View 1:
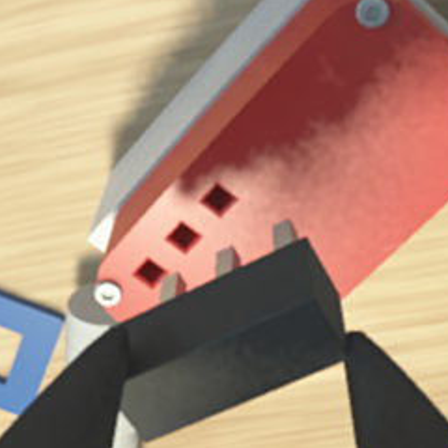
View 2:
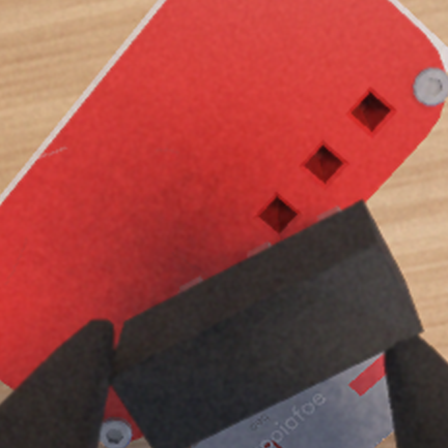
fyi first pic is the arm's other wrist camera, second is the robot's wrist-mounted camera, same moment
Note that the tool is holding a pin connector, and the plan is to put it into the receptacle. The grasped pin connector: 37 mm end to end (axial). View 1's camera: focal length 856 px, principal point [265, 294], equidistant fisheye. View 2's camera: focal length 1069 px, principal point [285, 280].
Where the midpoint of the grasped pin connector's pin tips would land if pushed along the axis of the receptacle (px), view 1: [231, 202]
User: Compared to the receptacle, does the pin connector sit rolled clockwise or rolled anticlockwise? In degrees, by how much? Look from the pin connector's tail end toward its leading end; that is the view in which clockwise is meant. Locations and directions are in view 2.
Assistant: 20.9° clockwise
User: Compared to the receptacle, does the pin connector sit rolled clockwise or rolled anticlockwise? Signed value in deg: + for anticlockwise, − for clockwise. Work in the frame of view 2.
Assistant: -20.9
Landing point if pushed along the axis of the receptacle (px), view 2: [263, 213]
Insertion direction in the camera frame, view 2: [-0.02, -0.35, 0.94]
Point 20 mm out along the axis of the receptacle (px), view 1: [177, 286]
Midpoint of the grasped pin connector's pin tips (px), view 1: [228, 255]
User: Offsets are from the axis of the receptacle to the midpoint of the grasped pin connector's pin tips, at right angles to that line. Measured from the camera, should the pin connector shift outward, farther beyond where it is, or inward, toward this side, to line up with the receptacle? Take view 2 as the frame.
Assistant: Inward
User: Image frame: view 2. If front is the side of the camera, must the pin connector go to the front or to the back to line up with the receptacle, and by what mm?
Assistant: To the front, 7.3 mm.
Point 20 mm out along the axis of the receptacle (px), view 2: [331, 197]
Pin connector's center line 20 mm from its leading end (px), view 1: [226, 314]
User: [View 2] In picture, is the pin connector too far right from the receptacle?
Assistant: No
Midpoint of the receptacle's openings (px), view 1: [183, 237]
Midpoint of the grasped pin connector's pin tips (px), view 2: [263, 256]
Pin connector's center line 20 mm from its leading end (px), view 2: [264, 304]
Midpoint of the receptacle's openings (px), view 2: [324, 165]
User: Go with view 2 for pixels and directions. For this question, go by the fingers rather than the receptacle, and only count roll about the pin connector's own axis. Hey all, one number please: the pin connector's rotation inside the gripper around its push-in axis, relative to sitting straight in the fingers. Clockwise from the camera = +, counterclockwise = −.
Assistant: -29.6°
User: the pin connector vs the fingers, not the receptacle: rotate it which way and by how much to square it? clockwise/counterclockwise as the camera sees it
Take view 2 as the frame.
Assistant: clockwise, 29.6°
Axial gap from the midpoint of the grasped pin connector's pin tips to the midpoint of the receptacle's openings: 22.7 mm
